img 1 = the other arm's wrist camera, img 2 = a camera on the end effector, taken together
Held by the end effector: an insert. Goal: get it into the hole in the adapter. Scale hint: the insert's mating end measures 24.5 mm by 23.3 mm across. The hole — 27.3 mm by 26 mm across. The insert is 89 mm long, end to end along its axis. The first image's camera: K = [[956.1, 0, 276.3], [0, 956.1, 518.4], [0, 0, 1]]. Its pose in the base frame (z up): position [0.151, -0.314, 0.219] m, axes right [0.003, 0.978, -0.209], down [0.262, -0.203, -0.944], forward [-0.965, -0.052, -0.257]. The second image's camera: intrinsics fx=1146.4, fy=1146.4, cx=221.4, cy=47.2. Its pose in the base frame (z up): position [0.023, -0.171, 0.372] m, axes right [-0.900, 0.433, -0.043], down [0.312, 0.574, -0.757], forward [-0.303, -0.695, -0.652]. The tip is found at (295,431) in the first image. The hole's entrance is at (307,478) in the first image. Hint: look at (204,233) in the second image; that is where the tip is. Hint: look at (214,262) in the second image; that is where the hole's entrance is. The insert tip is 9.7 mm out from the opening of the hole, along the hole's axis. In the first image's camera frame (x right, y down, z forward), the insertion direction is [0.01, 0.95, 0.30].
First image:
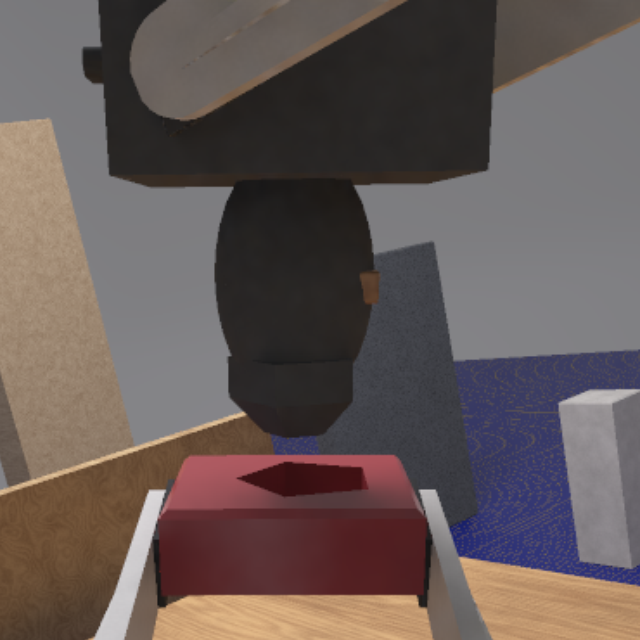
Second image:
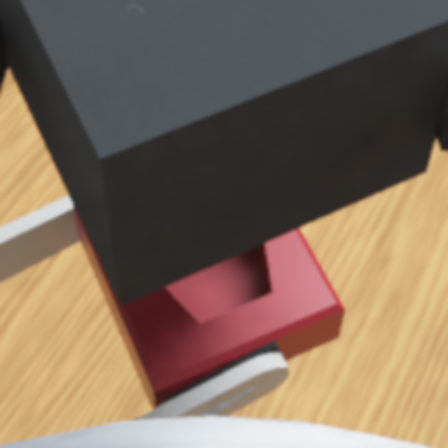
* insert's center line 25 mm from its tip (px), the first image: (294,300)
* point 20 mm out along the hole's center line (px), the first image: (307,378)
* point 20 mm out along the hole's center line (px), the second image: (214,216)
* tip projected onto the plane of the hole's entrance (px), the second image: (204,255)
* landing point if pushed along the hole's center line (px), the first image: (295,479)
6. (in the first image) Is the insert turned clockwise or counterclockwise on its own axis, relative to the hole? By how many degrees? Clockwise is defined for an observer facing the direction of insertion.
2° counterclockwise
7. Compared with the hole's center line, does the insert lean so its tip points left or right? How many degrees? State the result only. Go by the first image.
0°
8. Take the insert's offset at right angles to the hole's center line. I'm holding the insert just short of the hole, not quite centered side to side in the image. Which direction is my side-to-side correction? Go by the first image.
Rightward.
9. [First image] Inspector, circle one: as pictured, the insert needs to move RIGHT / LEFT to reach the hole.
Right
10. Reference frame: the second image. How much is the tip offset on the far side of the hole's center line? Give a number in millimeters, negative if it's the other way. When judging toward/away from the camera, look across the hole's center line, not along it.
2
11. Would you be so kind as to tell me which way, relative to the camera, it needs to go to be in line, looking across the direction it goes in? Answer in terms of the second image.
Toward the camera
